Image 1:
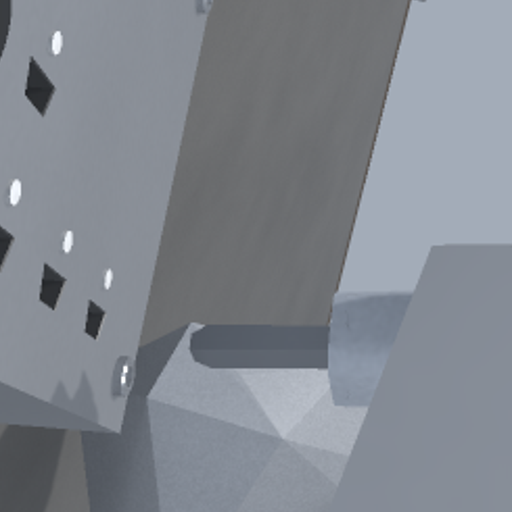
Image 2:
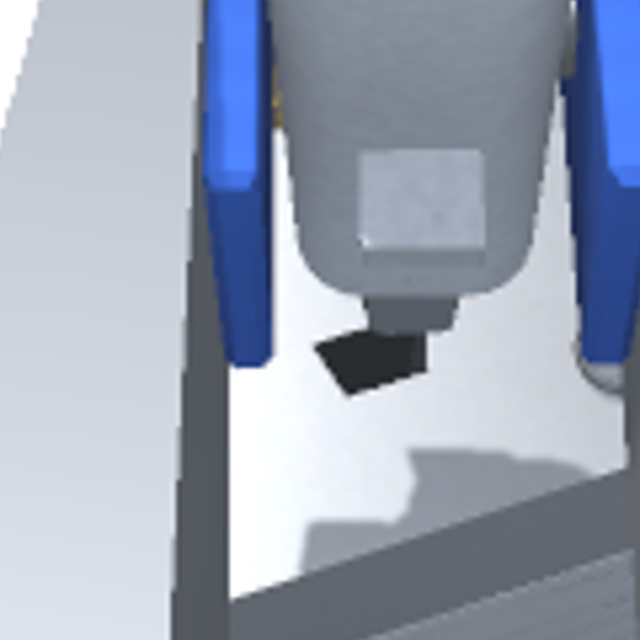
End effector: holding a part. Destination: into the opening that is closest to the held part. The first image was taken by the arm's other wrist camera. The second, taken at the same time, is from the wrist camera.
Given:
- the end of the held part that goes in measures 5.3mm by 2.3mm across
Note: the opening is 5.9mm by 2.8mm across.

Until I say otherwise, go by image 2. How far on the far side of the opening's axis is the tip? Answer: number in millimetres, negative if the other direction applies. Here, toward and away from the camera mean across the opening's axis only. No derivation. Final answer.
-1.3
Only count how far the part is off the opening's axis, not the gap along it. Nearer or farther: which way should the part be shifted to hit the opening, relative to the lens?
Farther
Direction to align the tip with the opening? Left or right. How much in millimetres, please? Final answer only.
Left, 1.2 mm
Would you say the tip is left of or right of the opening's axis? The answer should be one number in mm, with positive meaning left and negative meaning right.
-1.2
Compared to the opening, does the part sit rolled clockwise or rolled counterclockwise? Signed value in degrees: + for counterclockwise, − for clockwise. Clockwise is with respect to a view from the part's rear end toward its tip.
-18
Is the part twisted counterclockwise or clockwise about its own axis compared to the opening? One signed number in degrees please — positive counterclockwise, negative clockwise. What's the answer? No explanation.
-18
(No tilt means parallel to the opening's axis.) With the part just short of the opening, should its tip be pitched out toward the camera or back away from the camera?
Back away from the camera
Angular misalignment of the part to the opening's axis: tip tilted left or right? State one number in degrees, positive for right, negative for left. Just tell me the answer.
5
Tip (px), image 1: (193, 348)
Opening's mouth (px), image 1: (94, 321)
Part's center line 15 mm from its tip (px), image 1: (342, 349)
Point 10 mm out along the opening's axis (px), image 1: (194, 330)
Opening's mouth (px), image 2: (377, 355)
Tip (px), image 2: (410, 319)
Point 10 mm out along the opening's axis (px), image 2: (391, 287)
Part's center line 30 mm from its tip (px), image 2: (416, 21)
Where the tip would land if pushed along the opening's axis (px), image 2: (394, 387)
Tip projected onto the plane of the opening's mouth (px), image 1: (91, 339)
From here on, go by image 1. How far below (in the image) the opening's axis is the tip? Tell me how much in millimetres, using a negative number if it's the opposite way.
1.8
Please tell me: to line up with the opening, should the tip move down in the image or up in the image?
Up
